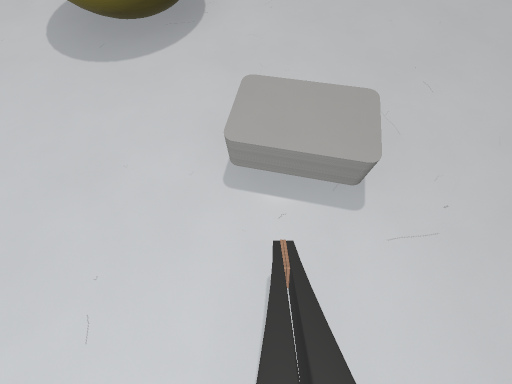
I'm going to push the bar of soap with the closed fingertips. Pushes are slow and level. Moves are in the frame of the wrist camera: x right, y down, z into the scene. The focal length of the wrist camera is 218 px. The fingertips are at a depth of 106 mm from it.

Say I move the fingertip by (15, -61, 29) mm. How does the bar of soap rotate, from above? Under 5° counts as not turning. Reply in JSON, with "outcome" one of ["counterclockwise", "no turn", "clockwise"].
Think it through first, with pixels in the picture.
The push goes from (282, 248) to (301, 137).
In the picture, it goes mostly up.
The center of mass is at (300, 128). Projected to the push's height, it's at (301, 124).
The push's line passes through the center of mass.
Pushing up, through the center of mass, slides it with almost no turn.
Answer: {"outcome": "no turn"}
